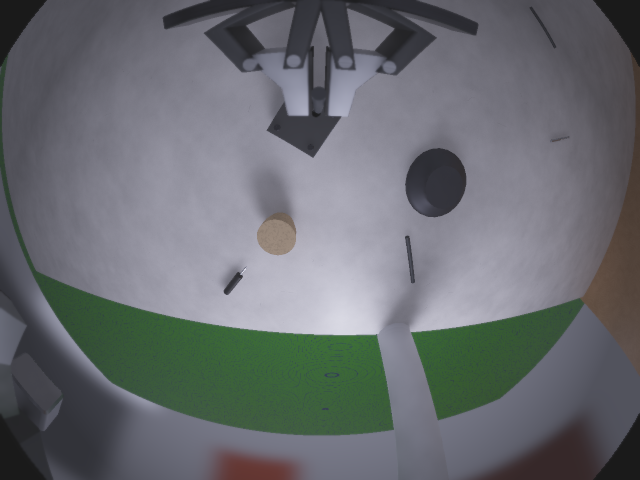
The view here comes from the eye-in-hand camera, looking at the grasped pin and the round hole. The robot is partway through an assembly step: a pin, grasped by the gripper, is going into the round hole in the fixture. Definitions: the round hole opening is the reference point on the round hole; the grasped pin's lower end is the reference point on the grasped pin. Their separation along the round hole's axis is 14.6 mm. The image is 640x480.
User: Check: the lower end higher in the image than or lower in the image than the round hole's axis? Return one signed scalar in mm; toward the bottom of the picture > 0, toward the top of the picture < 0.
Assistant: -1.1

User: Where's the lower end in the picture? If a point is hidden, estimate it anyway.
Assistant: [318, 109]

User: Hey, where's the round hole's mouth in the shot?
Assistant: [316, 112]

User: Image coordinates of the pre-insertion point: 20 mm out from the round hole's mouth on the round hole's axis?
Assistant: [315, 110]

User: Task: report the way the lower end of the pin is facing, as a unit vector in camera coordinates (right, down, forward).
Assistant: [-0.01, -0.47, 0.88]

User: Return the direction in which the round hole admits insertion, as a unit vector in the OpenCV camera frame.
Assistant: [-0.01, -0.47, 0.88]

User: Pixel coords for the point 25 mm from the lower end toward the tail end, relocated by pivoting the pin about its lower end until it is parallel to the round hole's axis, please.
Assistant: [318, 104]

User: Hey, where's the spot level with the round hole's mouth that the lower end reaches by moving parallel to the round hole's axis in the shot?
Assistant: [318, 111]
